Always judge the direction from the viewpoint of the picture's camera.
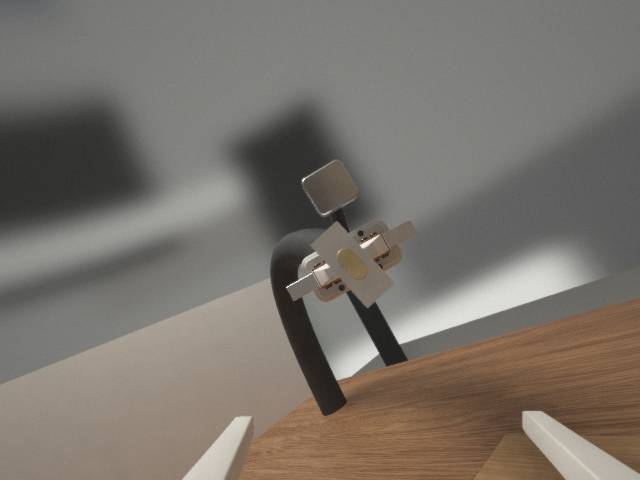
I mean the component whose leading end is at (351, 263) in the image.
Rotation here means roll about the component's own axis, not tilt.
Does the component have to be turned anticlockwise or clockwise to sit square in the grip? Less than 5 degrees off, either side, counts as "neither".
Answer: clockwise
